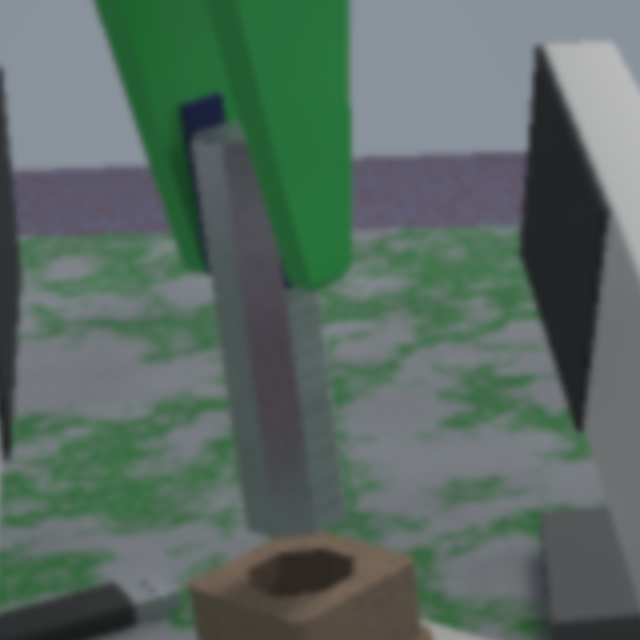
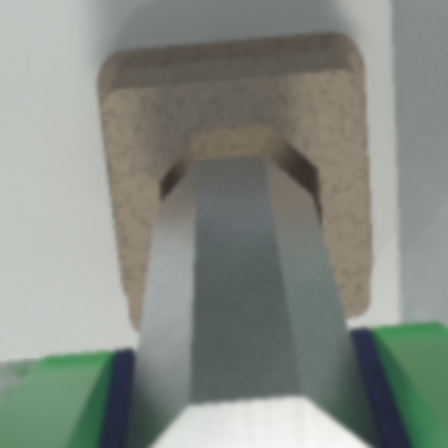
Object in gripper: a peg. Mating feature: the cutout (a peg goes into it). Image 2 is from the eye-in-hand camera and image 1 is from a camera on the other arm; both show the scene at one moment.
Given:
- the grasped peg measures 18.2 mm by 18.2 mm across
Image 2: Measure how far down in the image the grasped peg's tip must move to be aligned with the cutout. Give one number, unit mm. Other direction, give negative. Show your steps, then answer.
Tip at [237, 234], cutout at [241, 208]
Gap along the axis ≈ 11.5 mm
Pushed straight in, it lands at [235, 209]
Its miss has a component of 0.7 px down in the image
Scale that way ≈ 7.9 px/mm
Offset = 0.7 / 7.9 = 0.1 mm
Final answer: -0.1
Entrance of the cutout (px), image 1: [300, 572]
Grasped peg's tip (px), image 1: [296, 517]
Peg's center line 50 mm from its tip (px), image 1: [261, 257]
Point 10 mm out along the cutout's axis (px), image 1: [294, 523]
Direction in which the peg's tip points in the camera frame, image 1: [0.13, 0.97, 0.22]
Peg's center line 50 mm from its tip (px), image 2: [247, 397]
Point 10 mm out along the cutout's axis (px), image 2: [243, 230]
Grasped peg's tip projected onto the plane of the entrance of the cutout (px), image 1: [303, 572]
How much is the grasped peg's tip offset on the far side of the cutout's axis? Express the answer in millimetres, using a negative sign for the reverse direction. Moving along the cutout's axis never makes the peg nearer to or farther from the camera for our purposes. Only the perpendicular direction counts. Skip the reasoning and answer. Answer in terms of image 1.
-0.6
